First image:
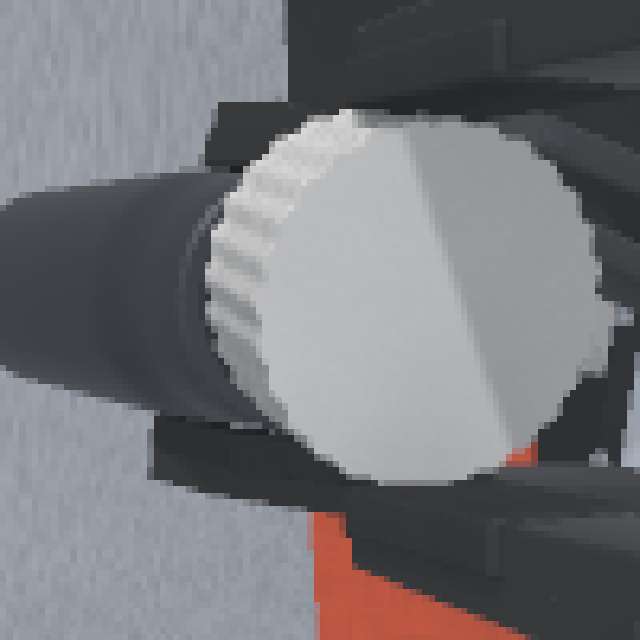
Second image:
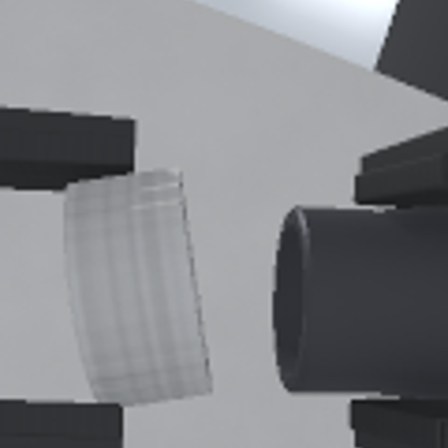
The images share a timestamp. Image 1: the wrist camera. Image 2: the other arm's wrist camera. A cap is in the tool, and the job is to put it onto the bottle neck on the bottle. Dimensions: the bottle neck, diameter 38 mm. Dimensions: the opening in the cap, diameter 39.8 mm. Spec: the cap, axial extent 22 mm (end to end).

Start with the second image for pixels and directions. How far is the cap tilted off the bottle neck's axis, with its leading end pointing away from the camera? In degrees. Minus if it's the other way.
-6

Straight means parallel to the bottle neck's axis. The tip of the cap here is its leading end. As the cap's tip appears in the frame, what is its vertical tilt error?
Tip tilted up

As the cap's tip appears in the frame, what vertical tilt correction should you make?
Tip tilted down

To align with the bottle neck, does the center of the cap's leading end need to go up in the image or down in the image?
Down

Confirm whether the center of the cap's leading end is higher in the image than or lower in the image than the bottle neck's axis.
Higher
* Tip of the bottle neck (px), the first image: (301, 300)
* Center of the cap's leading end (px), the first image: (369, 277)
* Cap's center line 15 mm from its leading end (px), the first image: (414, 297)
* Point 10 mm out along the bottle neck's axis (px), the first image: (334, 302)
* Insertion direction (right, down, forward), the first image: [-0.54, -0.02, 0.84]
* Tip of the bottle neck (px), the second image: (288, 300)
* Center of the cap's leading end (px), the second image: (194, 280)
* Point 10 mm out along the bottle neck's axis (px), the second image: (239, 299)
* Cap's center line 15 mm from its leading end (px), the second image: (120, 291)
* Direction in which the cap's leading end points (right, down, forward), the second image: [0.96, -0.15, 0.22]
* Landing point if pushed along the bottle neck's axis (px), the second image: (288, 283)
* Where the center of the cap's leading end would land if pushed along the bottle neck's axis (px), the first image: (303, 276)
